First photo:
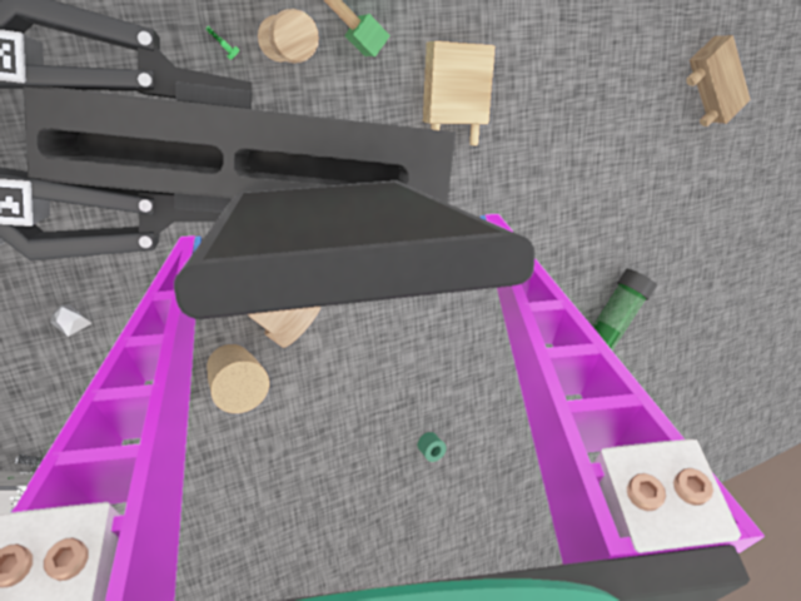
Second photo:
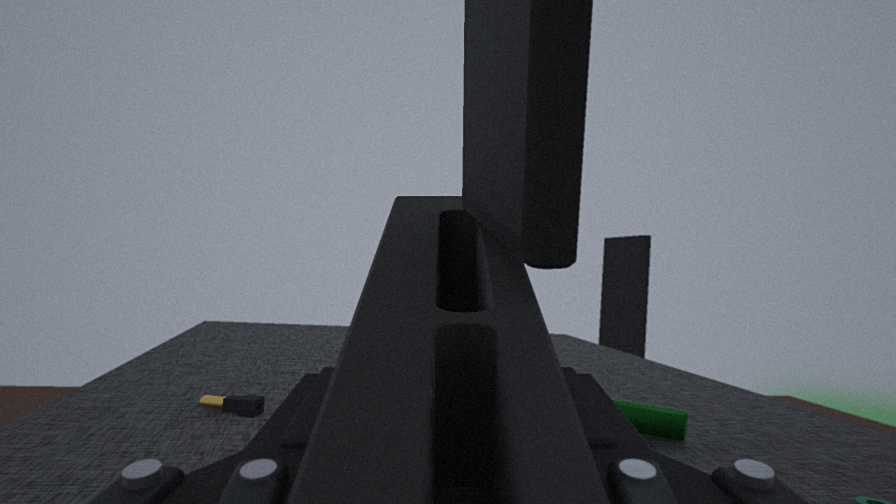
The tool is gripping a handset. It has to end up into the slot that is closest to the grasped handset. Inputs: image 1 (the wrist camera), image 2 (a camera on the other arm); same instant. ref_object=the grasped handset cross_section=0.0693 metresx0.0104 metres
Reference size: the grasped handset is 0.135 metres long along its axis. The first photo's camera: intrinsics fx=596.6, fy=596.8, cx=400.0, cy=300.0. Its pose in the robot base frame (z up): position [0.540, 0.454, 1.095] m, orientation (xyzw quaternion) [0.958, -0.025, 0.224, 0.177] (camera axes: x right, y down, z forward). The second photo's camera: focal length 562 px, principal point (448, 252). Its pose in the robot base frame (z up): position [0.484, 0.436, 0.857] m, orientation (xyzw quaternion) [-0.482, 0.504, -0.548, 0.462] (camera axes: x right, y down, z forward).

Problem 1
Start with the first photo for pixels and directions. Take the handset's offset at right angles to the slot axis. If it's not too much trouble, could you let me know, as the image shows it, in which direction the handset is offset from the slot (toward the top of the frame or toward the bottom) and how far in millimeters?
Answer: Toward the bottom of the frame, 11.0 mm
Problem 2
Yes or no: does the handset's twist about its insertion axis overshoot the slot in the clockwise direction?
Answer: No
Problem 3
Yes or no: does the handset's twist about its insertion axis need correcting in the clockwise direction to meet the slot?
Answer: Yes
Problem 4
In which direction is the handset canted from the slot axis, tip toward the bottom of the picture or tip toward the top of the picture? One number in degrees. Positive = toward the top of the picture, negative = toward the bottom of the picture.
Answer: 1
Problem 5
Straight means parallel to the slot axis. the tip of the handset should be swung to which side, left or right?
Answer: right
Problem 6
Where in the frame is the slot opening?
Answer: (322, 170)
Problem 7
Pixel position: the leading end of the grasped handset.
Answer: (320, 199)
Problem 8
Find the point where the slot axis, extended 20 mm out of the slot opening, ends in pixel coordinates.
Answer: (320, 173)
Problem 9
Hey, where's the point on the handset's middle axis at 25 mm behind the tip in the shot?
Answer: (325, 206)
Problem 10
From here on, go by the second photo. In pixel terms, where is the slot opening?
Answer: (460, 248)
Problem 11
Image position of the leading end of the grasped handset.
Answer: (506, 231)
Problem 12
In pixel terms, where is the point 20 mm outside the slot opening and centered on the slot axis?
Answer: (461, 166)
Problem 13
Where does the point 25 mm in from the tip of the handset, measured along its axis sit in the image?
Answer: (510, 125)
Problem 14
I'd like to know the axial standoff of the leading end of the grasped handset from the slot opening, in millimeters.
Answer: 4.3
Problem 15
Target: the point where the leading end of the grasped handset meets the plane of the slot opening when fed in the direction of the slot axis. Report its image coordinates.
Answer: (506, 247)
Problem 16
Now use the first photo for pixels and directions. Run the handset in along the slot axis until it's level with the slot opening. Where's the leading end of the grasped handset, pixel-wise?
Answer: (321, 198)
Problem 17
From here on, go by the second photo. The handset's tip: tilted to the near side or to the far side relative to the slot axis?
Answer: Near side
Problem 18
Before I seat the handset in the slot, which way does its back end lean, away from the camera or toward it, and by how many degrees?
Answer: Away from the camera, by 6 degrees.
